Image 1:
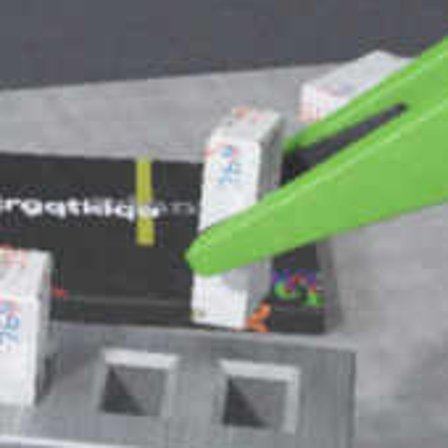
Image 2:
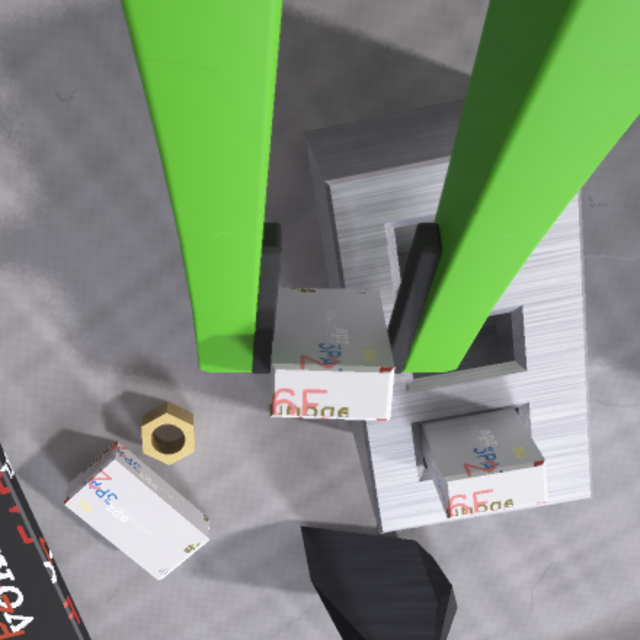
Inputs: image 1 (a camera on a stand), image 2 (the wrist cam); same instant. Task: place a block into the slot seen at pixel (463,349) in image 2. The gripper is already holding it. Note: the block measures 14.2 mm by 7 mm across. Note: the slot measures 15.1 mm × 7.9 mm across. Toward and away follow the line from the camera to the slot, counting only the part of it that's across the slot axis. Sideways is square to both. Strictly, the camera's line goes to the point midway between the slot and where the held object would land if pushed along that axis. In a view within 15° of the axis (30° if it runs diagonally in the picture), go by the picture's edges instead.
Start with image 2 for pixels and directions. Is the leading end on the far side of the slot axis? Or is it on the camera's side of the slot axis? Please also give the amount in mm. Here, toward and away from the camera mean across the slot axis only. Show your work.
Image 2: leading end at [325, 310], slot at [463, 349]
Image 1: leading end at [230, 308], slot at [134, 382]
Let g be the gap along the axis, d the offset away from image 2's camera, and s the offset to the right in image 2
s ≈ -15.5 mm
In image 2 it looks -13.9 mm out along the axis: 0.46 g + 0.88 d + 0.1 s = -13.9
In image 1 it looks 10.9 mm out along the axis: 0.88 g - 0.09 d - 0.46 s = 10.9
Solving: g = 2.7 mm, d = -15.4 mm
Answer: camera's side, 15.4 mm
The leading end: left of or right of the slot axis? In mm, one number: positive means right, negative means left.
-15.5
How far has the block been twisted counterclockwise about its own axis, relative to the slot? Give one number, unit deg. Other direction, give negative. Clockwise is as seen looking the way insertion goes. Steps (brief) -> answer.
Across its leading end, its midline runs from [278, 309] to [373, 312]
Matched to the slot, that would run from [279, 318] to [372, 303]
So it's rolled about 11° clockwise
Answer: -11
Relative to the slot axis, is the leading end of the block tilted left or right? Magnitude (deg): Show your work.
Leading end at [325, 310]
20 mm back along its center line: [329, 372]
If it were straight, that would be at [342, 370]
The difference has a component of 12.1 px left
At about 8.26 px/mm, that's 12.1 / 8.26 = 1.5 mm
Its rear end leans asin(1.5 / 20) = 4° that way, so its leading end points right
Answer: right, 4 deg
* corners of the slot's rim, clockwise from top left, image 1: [109, 353], [168, 359], [159, 413], [97, 407]
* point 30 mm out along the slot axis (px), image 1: [150, 170]
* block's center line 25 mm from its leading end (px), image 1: [247, 131]
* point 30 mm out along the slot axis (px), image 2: [520, 450]
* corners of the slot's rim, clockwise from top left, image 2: [408, 334], [513, 315], [517, 364], [414, 383]
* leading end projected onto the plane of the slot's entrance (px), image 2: [323, 303]
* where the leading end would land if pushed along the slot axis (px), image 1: [228, 326]
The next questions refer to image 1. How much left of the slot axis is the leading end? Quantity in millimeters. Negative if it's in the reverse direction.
-11.7
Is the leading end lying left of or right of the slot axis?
right
